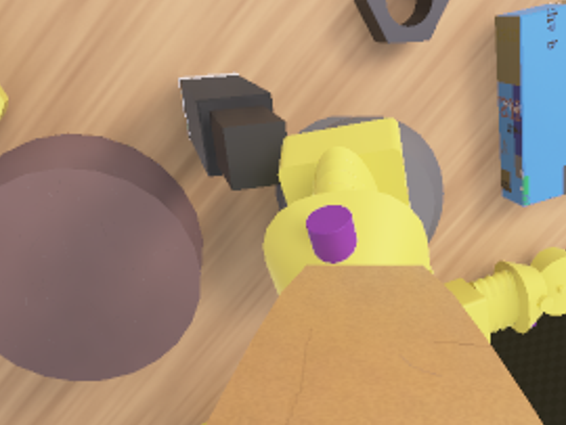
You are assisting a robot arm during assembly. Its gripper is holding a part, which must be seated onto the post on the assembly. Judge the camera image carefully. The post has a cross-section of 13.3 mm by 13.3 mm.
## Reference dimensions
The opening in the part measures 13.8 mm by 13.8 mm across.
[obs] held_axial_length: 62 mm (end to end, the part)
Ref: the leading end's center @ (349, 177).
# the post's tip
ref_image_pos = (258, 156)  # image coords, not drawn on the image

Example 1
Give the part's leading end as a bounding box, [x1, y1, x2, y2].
[280, 115, 410, 229]
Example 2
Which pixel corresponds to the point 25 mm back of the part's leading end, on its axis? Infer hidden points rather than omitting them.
(349, 252)
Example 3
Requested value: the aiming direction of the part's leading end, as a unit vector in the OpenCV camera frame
[0.00, -0.74, 0.68]
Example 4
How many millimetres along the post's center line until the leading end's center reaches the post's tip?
Unclear from nearly end-on: about 2 to 16 mm. A look from the side would settle it.
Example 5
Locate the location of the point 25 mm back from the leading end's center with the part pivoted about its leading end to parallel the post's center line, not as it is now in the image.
(392, 209)
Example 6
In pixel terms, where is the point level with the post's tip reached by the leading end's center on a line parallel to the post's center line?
(336, 167)
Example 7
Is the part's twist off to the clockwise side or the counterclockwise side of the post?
counterclockwise
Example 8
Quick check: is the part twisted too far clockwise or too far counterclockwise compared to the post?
counterclockwise
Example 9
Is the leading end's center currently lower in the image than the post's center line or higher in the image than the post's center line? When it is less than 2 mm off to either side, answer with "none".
Lower
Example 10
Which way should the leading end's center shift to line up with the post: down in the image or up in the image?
Up
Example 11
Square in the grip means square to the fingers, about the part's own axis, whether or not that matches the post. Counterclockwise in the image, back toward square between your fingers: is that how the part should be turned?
No
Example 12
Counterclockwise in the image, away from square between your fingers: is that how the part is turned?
Yes
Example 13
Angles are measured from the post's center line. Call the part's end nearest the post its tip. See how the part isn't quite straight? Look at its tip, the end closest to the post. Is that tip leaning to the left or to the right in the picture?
Right
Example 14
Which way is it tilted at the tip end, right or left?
right
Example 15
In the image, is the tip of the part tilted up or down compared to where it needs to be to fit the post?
up
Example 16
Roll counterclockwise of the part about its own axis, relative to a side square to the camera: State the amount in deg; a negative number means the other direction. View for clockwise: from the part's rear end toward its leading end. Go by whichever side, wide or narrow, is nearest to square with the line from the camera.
11
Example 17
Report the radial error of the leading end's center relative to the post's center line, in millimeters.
17.9 mm
